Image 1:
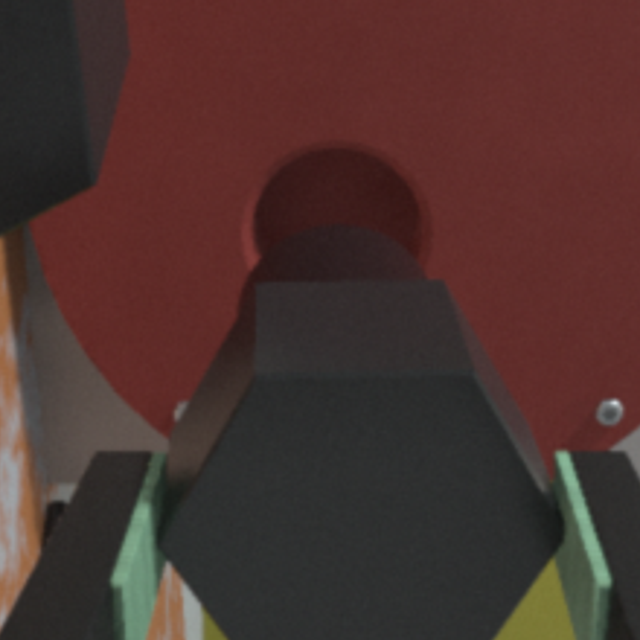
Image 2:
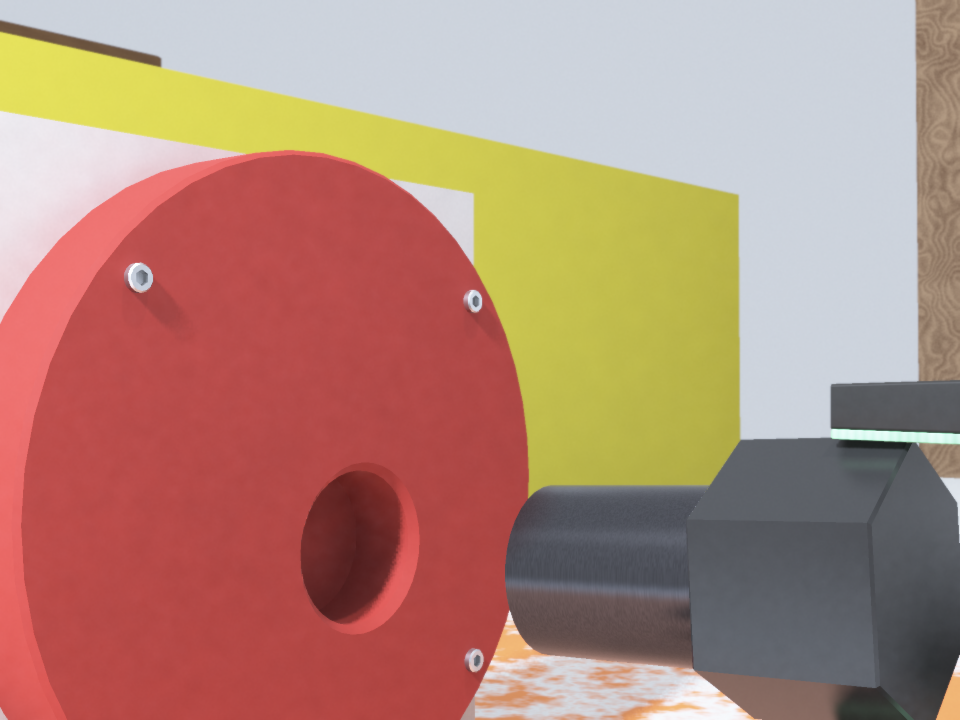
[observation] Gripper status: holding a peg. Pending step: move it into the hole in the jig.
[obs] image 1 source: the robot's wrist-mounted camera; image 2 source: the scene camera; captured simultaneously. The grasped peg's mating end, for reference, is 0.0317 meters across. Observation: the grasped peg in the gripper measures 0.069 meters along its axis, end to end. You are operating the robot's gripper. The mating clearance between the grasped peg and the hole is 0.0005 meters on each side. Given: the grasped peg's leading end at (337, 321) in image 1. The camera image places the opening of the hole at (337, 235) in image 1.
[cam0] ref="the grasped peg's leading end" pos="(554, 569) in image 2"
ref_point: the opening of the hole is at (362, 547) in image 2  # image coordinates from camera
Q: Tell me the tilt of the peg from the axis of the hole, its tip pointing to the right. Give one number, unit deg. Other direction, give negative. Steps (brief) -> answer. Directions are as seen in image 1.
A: Tip at (337, 321)
50 mm back along its center line: (355, 463)
If it were straight, that would be at (336, 454)
The difference has a component of 18.7 px to the right
At about 8.01 px/mm, that's 18.7 / 8.01 = 2.3 mm
Its back end leans asin(2.3 / 50) = 3° that way, so its tip points to the left
=> -3

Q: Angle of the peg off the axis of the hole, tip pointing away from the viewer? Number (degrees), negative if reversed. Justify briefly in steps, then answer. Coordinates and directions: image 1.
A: If it were straight, the peg would be seen about 19° from end-on
It's seen about 21° from end-on
Its back end leans 21 - 19 = 2° away from the viewer, so its tip points toward the viewer
=> -2

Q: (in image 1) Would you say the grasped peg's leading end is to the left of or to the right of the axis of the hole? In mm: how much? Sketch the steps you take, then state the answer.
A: Tip at (337, 321), hole at (337, 235)
Gap along the axis ≈ 50.4 mm
Pushed straight in, it lands at (337, 233)
Its miss has a component of 0.1 px to the right
Scale that way ≈ 5.26 px/mm
Offset = 0.1 / 5.26 = 0.0 mm
=> 0.0 mm
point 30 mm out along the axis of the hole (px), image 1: (337, 283)
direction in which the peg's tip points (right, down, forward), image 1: [-0.06, -0.41, 0.91]
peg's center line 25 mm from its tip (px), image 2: (672, 574)
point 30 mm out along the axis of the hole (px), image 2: (471, 559)
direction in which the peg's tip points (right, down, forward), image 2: [-0.80, 0.06, 0.60]
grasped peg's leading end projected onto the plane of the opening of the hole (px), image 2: (361, 547)
